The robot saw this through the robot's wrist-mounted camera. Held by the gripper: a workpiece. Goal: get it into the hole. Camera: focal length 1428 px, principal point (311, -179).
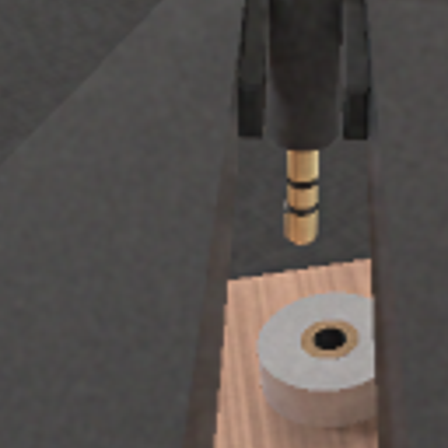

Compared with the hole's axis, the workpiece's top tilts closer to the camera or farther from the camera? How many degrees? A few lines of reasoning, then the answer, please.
Lower end at (300, 237)
20 mm back along its center line: (304, 85)
If it were straight, that would be at (285, 84)
The difference has a component of 2.8 px closer to the camera
At about 4.48 px/mm, that's 2.8 / 4.48 = 0.6 mm
Its top leans asin(0.6 / 20) = 2° that way, so its lower end points farther from the camera
Answer: 2° closer

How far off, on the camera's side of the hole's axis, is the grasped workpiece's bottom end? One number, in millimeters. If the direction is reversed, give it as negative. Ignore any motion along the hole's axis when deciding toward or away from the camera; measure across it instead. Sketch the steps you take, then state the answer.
Lower end at (300, 237), hole at (329, 339)
Gap along the axis ≈ 17.7 mm
Pushed straight in, it lands at (313, 363)
Its miss has a component of 22.7 px closer to the camera
Scale that way ≈ 5.58 px/mm
Offset = 22.7 / 5.58 = 4.1 mm
Answer: 4.1

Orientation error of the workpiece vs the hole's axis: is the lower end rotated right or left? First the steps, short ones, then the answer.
Lower end at (300, 237)
20 mm back along its center line: (304, 85)
If it were straight, that would be at (285, 84)
The difference has a component of 18.8 px right
At about 9.06 px/mm, that's 18.8 / 9.06 = 2.1 mm
Its top leans asin(2.1 / 20) = 6° that way, so its lower end points left
Answer: Left
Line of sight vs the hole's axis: 51°
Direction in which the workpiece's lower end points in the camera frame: [-0.02, 0.94, 0.35]
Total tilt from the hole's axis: 6°
